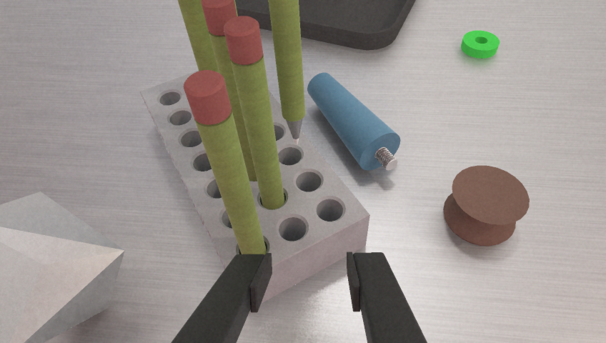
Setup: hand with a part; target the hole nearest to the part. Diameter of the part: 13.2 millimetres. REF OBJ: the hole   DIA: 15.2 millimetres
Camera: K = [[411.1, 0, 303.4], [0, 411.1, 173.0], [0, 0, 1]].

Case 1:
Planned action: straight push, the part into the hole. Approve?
No. Shift the part 5.0 mm to the left and 0.7 mm nearer to the camera. Then push it straight in.
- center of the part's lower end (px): x=296, y=144
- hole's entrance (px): x=289, y=154
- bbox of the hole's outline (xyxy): [277, 145, 301, 163]
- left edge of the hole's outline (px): x=277, y=155
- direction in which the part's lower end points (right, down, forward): [0.05, 0.63, 0.78]
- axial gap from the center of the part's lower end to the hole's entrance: 8.2 mm
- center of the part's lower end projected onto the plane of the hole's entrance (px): x=297, y=153
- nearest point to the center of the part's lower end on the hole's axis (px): x=288, y=145
